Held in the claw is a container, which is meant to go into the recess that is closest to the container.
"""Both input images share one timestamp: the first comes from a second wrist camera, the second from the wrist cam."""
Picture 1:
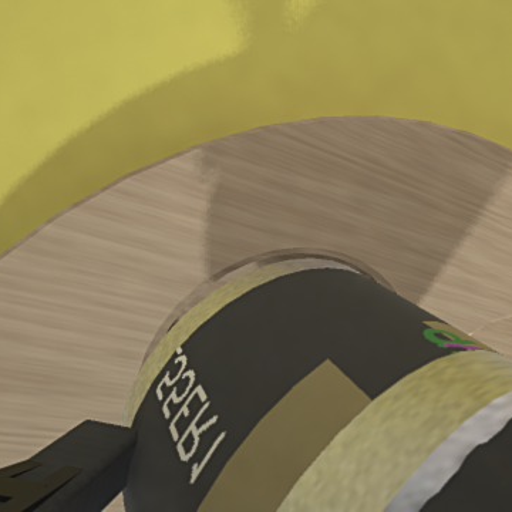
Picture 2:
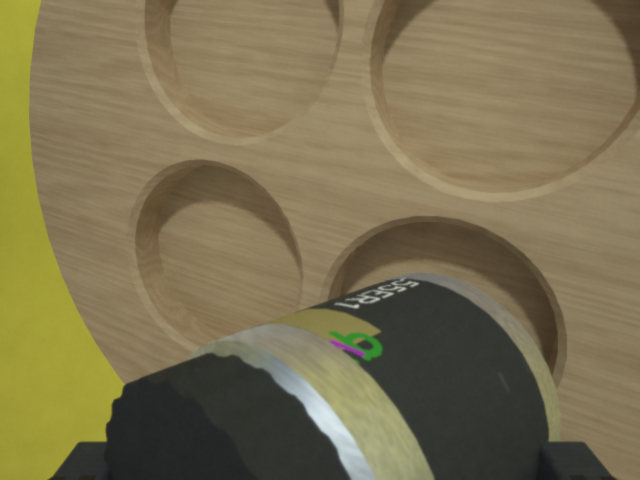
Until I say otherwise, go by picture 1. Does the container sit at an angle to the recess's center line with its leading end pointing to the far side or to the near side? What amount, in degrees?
near side, 9°

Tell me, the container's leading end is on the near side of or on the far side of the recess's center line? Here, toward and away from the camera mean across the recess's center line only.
near side

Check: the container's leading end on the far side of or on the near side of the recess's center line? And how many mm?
near side, 7.5 mm

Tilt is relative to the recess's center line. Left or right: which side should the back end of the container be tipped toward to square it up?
Left

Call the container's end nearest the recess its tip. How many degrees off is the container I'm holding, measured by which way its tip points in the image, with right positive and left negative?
-18°

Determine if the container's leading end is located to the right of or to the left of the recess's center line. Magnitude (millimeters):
left, 3.2 mm

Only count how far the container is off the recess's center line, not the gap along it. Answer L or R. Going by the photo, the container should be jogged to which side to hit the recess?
R
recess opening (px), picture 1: (292, 377)
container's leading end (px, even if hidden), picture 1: (278, 382)
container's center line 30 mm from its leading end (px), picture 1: (347, 468)
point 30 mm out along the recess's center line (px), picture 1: (305, 450)
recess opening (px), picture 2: (430, 336)
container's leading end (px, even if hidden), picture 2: (440, 385)
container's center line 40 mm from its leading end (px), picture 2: (336, 458)
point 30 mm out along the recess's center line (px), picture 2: (405, 389)
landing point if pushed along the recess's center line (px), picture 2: (449, 359)
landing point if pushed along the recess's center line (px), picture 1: (275, 353)
